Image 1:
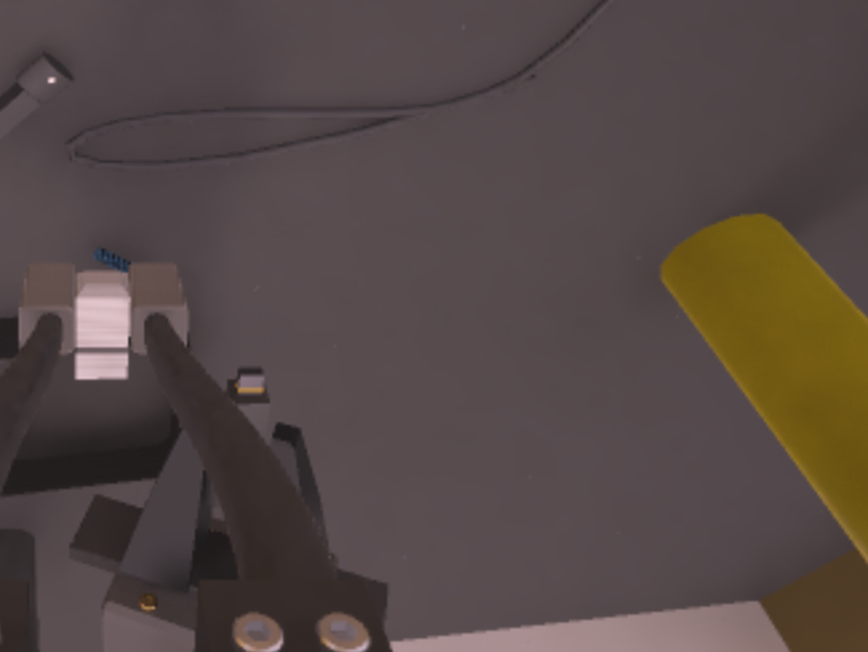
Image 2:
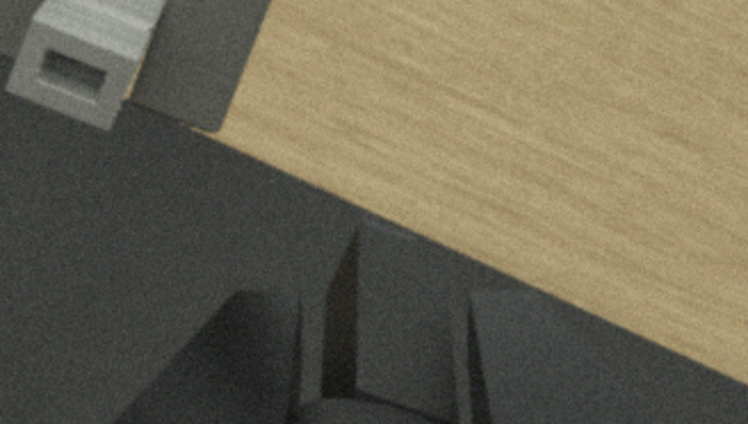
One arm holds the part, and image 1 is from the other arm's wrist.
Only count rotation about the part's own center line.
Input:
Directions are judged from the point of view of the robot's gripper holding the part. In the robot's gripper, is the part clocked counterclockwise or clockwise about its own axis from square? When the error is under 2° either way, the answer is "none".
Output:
Clockwise

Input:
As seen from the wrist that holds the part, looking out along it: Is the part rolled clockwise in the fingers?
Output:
Yes

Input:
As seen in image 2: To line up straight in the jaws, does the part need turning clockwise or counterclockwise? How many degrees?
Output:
Counterclockwise, 22.6°
